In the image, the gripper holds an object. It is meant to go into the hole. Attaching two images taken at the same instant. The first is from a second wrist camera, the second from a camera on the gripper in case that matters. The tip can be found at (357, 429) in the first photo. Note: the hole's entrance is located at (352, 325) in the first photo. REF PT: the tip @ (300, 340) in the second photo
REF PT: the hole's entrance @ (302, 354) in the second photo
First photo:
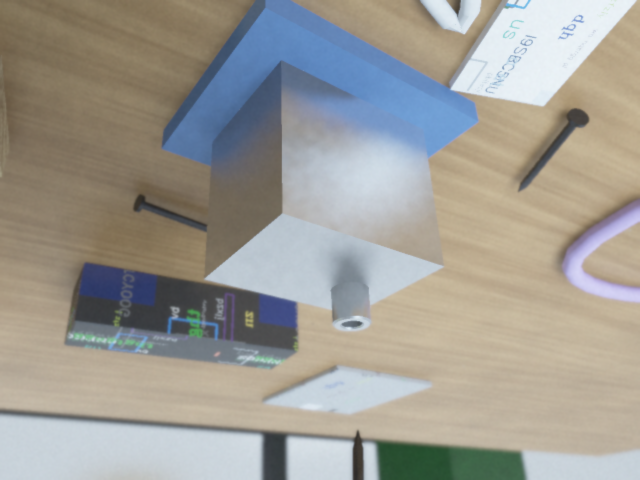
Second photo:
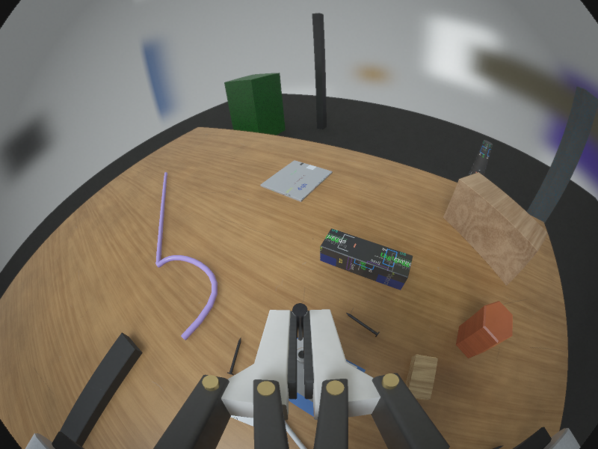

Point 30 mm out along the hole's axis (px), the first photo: (362, 473)
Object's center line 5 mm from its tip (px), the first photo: (358, 455)
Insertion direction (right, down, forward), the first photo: [-0.04, -0.88, 0.47]
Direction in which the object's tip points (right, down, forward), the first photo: [0.02, -0.91, 0.41]
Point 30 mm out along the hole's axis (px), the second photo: (298, 340)
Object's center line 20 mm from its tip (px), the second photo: (300, 323)
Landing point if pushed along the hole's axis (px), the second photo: (302, 350)
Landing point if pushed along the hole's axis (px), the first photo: (351, 328)

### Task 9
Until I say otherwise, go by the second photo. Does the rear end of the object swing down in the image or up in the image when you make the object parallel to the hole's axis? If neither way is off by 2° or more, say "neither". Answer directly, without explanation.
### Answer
Down

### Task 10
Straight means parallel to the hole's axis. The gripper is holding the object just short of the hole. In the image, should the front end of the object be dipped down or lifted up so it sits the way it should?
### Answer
up
